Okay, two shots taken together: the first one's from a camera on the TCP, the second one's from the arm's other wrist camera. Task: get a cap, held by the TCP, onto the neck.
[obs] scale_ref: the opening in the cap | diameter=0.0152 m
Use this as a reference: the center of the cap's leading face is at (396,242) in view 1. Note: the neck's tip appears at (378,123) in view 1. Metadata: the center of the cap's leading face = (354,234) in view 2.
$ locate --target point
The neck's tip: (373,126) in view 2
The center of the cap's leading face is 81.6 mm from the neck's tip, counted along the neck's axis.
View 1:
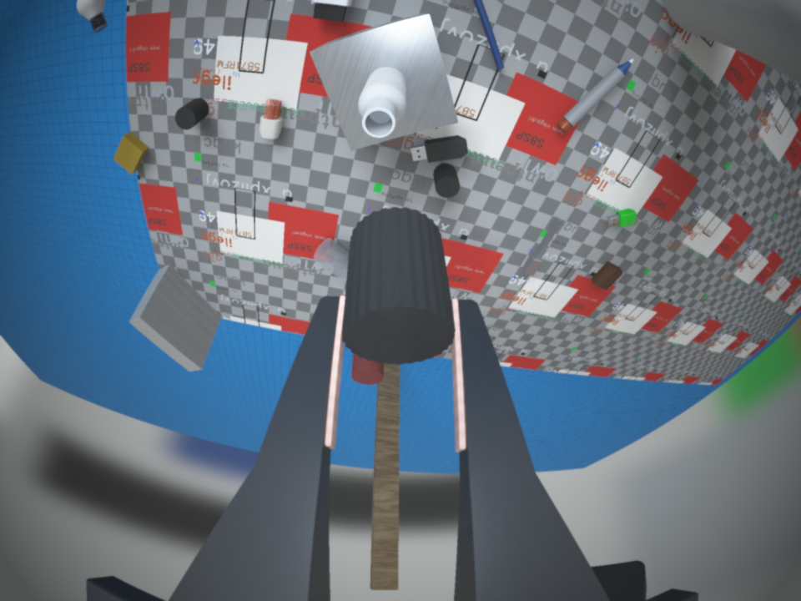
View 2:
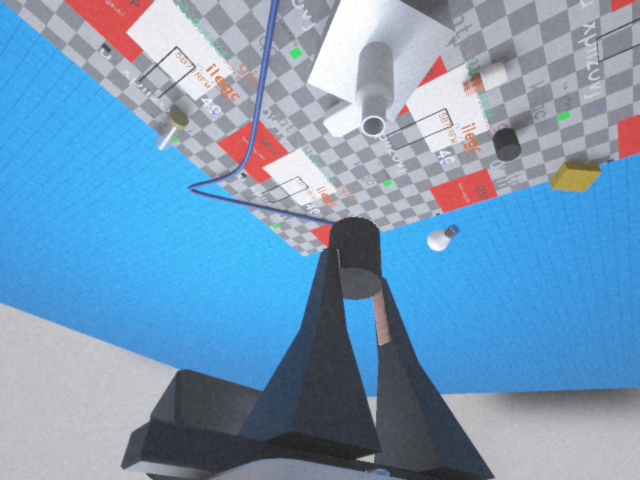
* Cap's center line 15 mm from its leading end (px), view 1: (397,295)
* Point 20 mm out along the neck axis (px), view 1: (375,140)
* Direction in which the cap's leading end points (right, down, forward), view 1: [-0.03, -0.80, 0.60]
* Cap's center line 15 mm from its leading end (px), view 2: (354,263)
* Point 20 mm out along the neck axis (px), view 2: (372,149)
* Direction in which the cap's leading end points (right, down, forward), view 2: [0.08, -0.74, 0.67]
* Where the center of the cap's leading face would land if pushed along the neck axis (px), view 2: (362,116)
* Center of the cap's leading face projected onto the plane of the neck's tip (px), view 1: (399,123)
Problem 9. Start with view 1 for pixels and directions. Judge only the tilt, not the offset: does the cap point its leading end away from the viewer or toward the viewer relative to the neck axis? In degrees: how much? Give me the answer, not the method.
5° toward
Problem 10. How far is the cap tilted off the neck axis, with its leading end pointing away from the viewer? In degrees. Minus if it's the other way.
-5
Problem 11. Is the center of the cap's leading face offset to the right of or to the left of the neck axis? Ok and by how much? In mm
8.7 mm right
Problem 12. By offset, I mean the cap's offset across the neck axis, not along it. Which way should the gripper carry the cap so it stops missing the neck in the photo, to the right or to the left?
It should carry it to the left.
